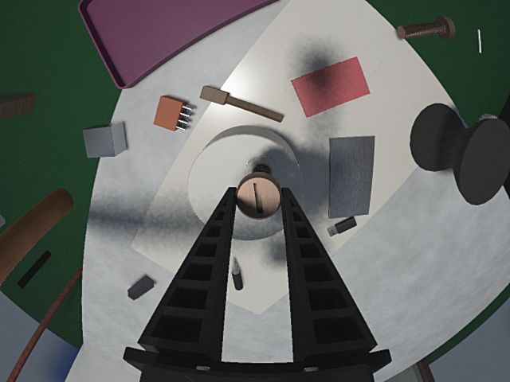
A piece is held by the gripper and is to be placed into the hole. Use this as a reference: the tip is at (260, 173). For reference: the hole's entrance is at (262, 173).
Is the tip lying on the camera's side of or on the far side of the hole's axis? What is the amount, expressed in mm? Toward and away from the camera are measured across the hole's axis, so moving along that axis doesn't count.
0.0 mm
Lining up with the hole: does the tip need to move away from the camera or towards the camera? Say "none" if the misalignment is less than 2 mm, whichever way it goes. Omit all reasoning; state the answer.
none
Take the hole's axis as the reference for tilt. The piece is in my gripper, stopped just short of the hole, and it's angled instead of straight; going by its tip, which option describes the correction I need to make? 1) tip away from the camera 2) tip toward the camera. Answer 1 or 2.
2
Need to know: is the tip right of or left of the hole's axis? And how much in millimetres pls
left, 1.0 mm
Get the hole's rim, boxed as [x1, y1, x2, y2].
[253, 164, 270, 181]
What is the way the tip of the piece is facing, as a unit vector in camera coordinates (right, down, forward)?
[0.02, -0.27, 0.96]
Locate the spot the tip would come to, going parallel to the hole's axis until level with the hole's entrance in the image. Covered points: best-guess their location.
(260, 173)
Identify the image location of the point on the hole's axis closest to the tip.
(262, 173)
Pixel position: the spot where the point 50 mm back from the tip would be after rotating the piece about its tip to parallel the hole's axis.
(260, 198)
